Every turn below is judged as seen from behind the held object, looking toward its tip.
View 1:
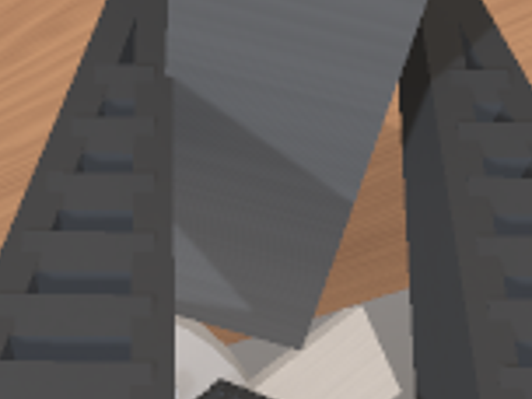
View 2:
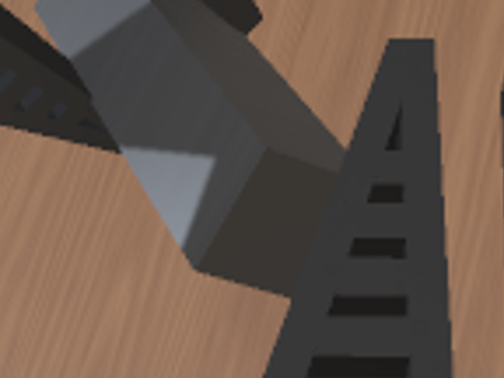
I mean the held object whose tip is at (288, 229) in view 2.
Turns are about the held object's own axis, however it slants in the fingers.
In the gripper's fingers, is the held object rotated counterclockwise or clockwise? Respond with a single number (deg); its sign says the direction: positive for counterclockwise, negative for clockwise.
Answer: -16
